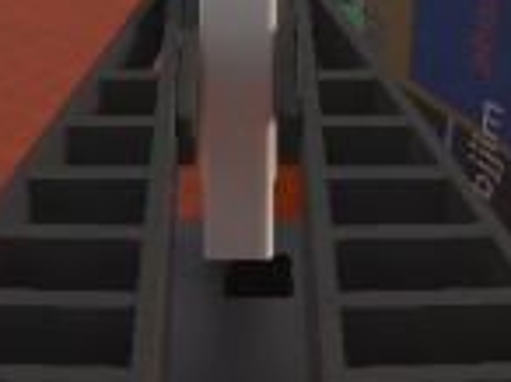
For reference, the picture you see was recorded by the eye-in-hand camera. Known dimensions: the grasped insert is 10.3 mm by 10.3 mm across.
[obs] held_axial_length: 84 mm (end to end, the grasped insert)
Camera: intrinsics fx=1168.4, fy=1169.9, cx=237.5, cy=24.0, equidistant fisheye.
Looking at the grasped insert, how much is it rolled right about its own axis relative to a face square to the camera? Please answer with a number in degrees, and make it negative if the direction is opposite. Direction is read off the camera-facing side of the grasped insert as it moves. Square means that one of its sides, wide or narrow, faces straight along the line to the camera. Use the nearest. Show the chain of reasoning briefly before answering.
Across its bottom, its midline runs from (204, 238) to (271, 238)
Square to the camera, that would run from (204, 238) to (271, 238)
So it's rolled about 0°
=> 0
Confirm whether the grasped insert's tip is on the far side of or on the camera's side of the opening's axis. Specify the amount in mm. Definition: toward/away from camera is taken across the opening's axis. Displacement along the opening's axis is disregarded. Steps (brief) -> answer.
Bottom at (238, 238), opening at (258, 274)
Gap along the axis ≈ 3.9 mm
Pushed straight in, it lands at (238, 258)
Its miss has a component of 16.8 px away from the camera
Scale that way ≈ 4.15 px/mm
Offset = 16.8 / 4.15 = 4.0 mm
=> far side, 4.0 mm
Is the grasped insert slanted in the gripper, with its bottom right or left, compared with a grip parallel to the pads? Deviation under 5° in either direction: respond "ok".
ok
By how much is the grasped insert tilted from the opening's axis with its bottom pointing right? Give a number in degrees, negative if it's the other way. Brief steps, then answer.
Bottom at (238, 238)
30 mm back along its center line: (238, 68)
If it were straight, that would be at (238, 68)
The difference has a component of 0.0 px left
At about 7.19 px/mm, that's 0.0 / 7.19 = 0.0 mm
Its rear end leans asin(0.0 / 30) = 0° that way
=> 0
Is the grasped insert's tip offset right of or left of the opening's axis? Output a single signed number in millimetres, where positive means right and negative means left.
-3.1
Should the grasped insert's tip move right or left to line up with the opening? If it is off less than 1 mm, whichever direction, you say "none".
right
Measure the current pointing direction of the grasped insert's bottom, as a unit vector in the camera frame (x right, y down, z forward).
[0.00, 0.88, 0.47]
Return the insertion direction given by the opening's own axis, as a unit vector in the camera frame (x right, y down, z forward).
[0.00, 0.88, 0.47]
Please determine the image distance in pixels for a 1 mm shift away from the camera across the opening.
4.2
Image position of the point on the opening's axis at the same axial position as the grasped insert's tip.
(258, 255)
